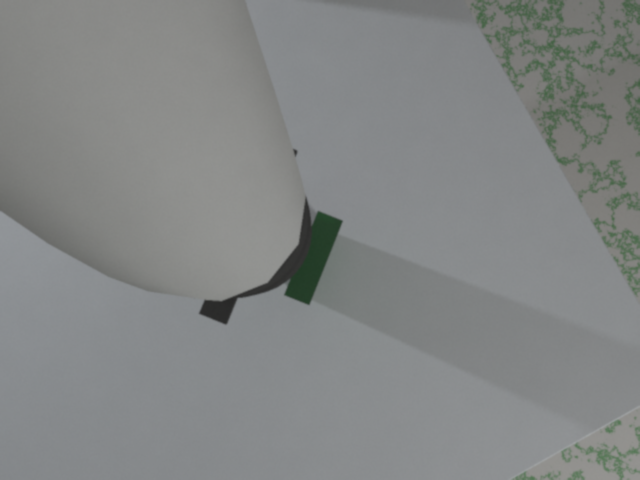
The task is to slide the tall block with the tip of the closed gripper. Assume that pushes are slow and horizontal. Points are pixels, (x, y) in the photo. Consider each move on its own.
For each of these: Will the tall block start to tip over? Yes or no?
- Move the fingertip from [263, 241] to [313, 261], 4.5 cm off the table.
Yes
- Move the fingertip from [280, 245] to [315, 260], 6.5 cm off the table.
Yes
